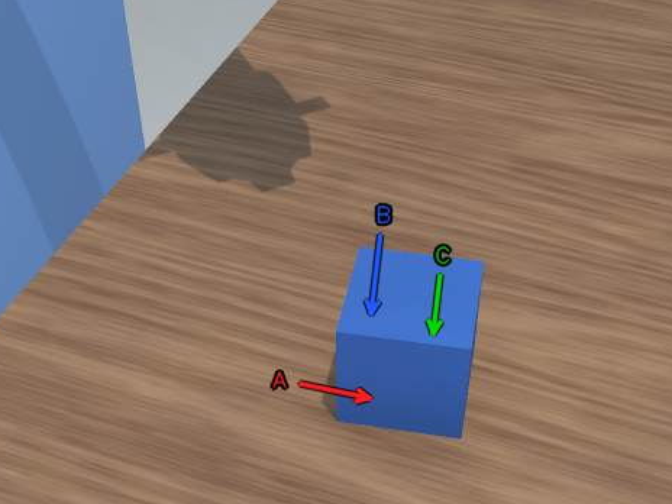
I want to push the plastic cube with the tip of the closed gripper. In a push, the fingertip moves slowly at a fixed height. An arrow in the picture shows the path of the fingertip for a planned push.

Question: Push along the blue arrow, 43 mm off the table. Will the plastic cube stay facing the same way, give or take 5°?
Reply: No.
